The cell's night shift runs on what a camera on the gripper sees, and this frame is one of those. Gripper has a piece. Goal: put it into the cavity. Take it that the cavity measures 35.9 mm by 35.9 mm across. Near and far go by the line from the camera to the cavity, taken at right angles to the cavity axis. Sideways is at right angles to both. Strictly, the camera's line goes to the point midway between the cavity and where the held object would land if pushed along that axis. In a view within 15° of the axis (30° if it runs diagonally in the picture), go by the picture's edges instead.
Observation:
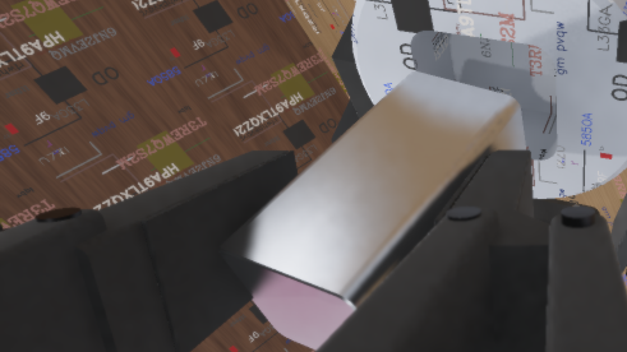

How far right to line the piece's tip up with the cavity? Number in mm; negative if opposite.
-0.5
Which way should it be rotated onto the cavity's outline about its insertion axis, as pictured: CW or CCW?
CW
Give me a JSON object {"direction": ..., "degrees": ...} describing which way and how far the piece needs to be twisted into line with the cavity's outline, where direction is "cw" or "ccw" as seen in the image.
{"direction": "cw", "degrees": 2.4}
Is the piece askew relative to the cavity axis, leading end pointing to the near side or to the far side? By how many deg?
Near side, 6.6 degrees
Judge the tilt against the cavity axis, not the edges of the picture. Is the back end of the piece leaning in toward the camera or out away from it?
away
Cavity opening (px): [487, 100]
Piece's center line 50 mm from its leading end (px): [334, 292]
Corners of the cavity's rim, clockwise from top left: [405, 26], [555, 48], [557, 163], [431, 143]
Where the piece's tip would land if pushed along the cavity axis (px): [487, 105]
